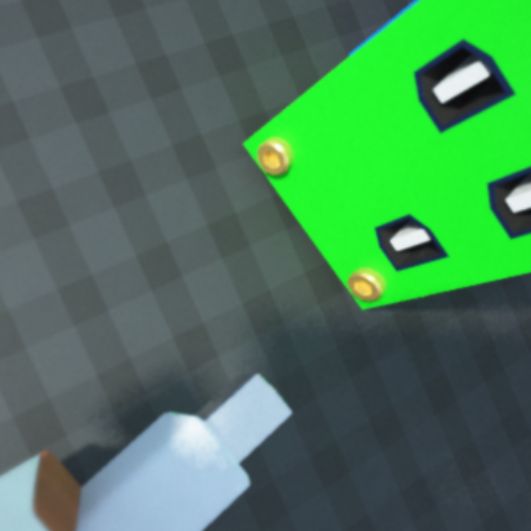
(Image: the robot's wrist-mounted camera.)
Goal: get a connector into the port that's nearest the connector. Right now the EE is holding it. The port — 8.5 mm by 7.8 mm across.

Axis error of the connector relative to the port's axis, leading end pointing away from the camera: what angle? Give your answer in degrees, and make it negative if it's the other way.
-7
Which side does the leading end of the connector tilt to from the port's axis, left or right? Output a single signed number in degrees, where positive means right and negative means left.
3
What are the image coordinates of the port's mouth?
[406, 242]
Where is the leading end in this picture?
[263, 391]
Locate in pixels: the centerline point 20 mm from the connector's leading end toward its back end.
[167, 480]
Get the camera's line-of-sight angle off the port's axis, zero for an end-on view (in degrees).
44
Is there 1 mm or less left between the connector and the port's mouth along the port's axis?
No
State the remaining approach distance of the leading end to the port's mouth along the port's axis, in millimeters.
39.1 mm
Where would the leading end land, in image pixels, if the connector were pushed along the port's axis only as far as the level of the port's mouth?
[407, 243]
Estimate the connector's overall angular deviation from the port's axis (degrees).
7
